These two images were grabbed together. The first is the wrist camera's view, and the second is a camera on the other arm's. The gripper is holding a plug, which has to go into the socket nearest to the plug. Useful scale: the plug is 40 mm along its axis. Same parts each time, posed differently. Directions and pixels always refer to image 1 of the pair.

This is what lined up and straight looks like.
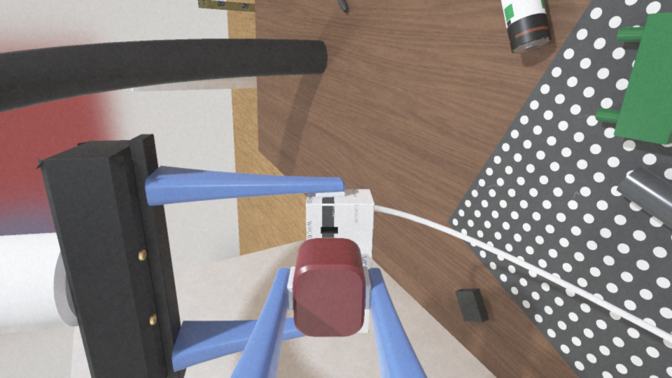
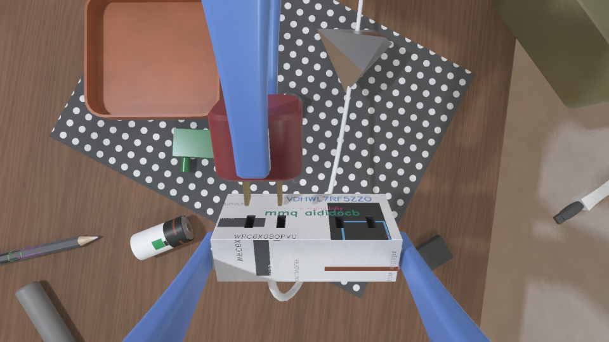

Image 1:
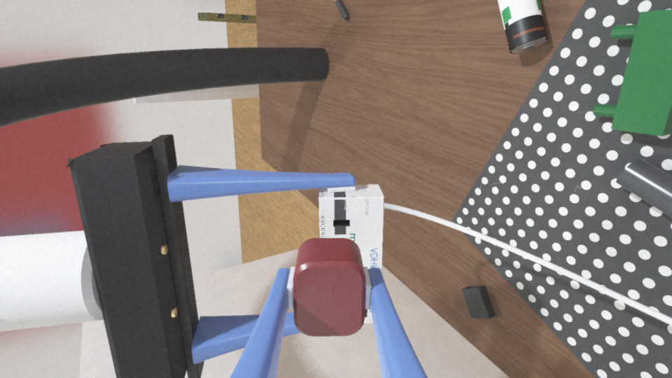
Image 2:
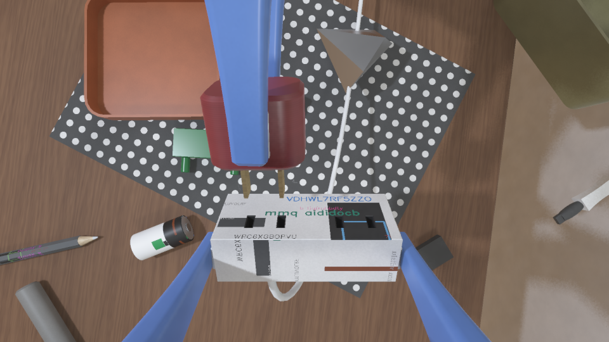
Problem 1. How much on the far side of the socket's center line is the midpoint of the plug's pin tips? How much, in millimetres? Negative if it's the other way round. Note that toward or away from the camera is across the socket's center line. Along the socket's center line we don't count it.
1
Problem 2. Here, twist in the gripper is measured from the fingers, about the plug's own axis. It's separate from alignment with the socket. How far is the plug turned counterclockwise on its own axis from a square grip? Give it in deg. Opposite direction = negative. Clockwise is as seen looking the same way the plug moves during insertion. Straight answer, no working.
0
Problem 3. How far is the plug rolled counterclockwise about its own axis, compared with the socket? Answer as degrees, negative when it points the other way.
-1
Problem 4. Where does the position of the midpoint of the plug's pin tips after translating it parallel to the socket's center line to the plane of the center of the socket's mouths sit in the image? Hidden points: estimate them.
[328, 237]

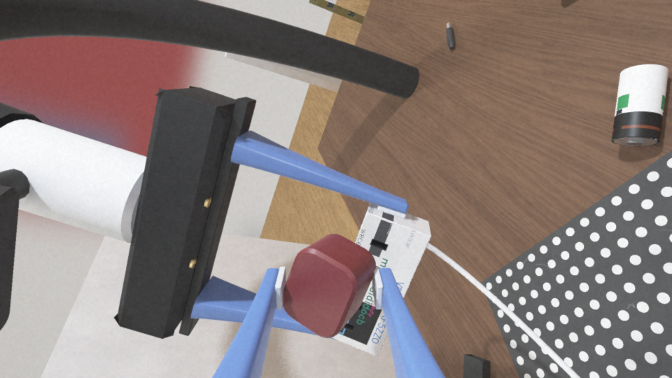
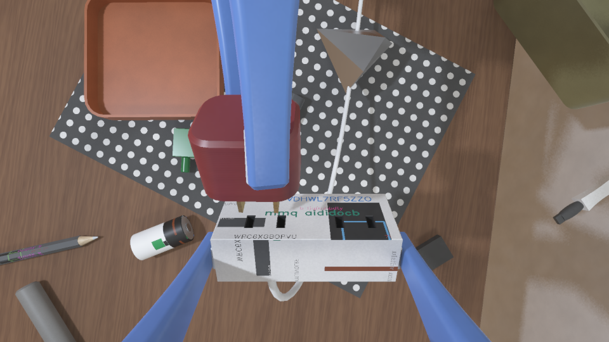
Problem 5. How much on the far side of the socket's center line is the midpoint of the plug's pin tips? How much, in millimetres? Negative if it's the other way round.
-1
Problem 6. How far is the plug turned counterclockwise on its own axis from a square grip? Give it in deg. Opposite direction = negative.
-21
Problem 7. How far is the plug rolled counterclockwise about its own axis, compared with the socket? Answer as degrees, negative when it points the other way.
-1
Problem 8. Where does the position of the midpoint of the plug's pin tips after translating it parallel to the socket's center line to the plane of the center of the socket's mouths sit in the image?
[359, 249]
